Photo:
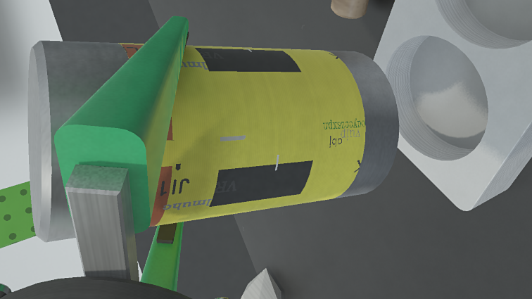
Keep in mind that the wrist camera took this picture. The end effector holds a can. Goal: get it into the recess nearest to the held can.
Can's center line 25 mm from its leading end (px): [300, 125]
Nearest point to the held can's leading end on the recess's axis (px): [348, 128]
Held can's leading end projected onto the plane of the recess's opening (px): [434, 93]
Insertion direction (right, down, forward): [0.83, -0.24, 0.51]
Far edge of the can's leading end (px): [316, 134]
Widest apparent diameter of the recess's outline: 130 px
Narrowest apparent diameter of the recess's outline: 98 px
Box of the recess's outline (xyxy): [384, 35, 487, 160]
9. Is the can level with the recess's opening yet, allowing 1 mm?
No
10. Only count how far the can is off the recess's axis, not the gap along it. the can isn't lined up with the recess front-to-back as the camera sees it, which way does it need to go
back, away from the camera
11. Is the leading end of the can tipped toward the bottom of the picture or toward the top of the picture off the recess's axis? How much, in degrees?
12.5° down
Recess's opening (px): [430, 99]
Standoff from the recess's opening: 50.4 mm
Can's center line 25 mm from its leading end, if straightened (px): [303, 139]
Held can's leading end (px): [352, 122]
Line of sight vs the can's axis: 51.6°
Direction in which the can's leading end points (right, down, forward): [0.86, -0.02, 0.51]
